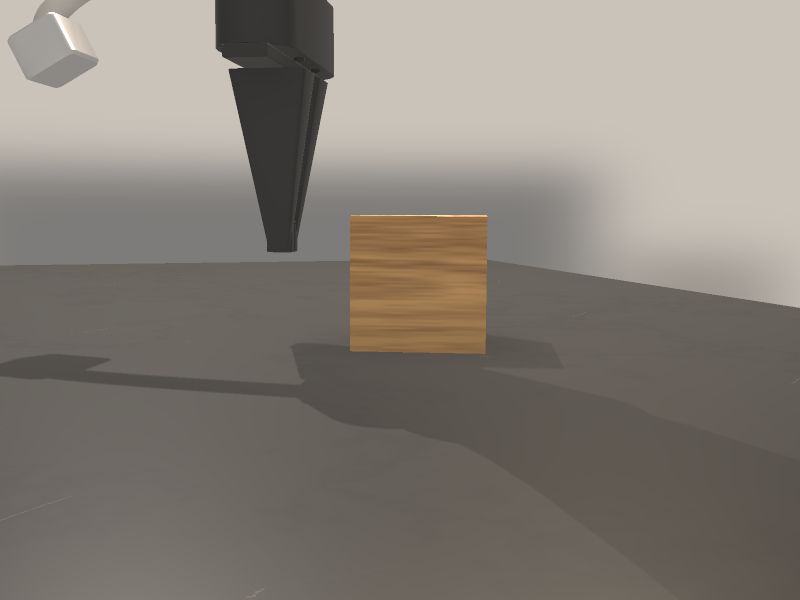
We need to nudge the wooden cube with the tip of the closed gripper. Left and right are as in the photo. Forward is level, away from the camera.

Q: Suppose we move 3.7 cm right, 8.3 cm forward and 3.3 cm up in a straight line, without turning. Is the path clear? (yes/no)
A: yes
